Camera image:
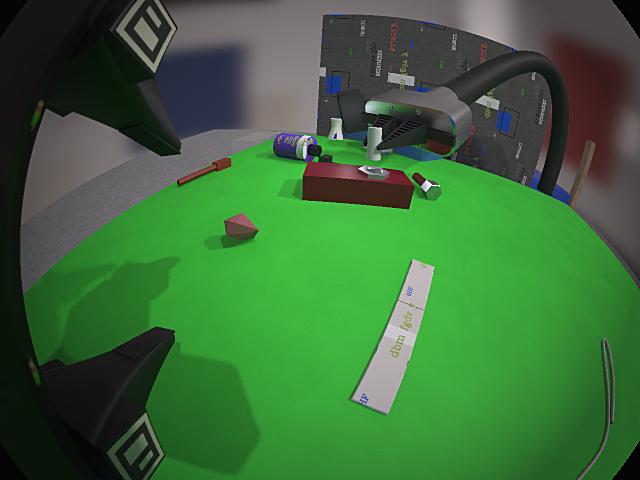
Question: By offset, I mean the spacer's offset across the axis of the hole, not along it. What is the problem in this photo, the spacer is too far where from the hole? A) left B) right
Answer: A
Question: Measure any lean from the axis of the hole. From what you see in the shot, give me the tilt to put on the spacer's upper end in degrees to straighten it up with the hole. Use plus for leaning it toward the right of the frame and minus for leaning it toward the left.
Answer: 4°
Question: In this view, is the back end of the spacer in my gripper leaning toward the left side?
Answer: Yes
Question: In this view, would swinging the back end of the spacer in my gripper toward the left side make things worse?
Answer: Yes
